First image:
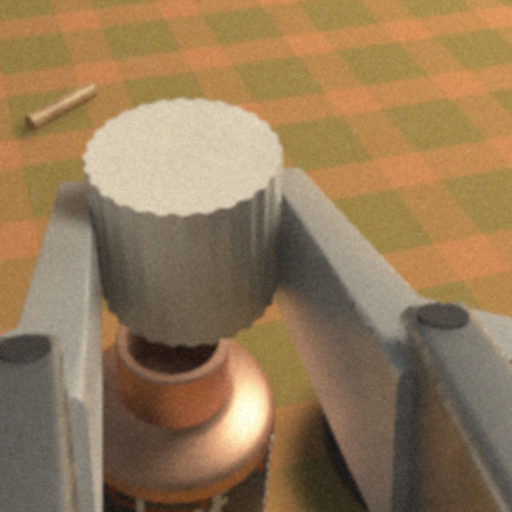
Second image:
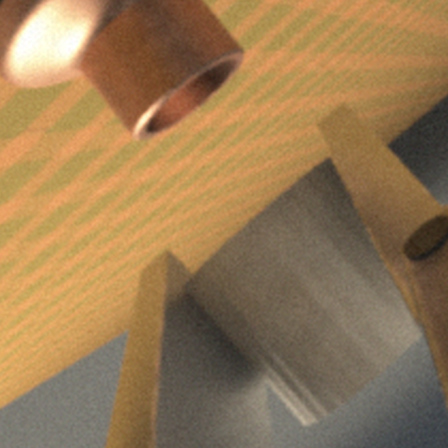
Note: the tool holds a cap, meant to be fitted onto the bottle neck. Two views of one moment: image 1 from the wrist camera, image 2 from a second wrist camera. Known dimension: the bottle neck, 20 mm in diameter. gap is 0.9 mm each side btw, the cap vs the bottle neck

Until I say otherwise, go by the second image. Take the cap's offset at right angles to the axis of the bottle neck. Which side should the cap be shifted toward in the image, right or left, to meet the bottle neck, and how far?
Right, 3.3 mm
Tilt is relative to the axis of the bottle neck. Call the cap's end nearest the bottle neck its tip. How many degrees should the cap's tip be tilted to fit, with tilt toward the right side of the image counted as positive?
2.4°
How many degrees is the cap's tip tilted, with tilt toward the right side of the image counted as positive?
-2.4°
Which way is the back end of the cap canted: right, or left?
It's canted right.
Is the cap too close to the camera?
Yes.
